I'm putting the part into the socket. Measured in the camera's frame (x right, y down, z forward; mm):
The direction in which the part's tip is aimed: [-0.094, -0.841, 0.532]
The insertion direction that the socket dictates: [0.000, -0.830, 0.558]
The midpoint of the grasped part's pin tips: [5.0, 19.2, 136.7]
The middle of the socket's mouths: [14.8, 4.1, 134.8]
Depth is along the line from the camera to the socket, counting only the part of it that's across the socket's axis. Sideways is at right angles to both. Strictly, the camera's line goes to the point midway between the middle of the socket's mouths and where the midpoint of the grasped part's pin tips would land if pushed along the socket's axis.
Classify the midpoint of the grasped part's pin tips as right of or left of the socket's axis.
Left

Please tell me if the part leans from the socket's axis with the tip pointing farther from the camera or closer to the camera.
Closer

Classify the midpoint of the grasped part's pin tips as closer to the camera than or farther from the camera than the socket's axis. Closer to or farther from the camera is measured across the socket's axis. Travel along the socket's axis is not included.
Farther

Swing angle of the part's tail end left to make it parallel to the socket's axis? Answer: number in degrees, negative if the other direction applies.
5.3
